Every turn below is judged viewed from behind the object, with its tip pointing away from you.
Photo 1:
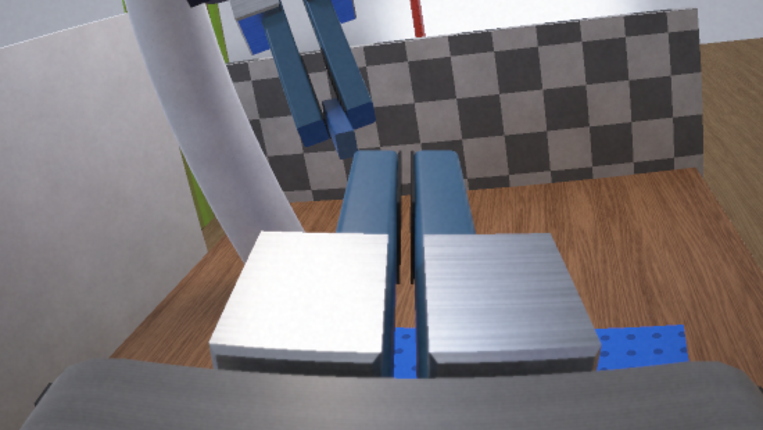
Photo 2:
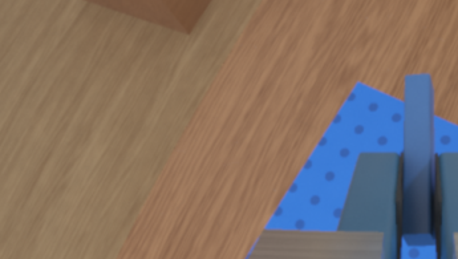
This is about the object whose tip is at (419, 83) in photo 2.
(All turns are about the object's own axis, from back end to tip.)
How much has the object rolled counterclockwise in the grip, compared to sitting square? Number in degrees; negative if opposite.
+9
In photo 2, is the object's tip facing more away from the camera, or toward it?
away
